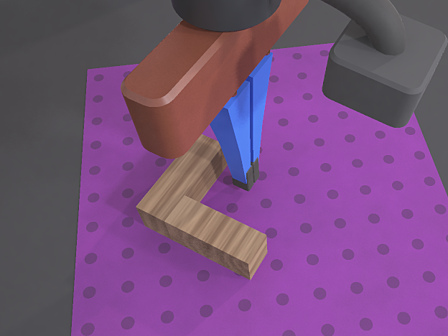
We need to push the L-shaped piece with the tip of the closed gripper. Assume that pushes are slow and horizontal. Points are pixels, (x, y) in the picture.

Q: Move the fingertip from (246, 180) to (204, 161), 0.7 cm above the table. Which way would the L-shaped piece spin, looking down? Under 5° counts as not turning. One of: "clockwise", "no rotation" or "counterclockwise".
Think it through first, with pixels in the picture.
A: In the picture, it goes mostly left.
The center of mass is at (199, 208). Projected to the push's height, it's at (200, 212).
The push's line passes above the center of mass.
Pushing left, above the center of mass, turns it counterclockwise.
Answer: counterclockwise
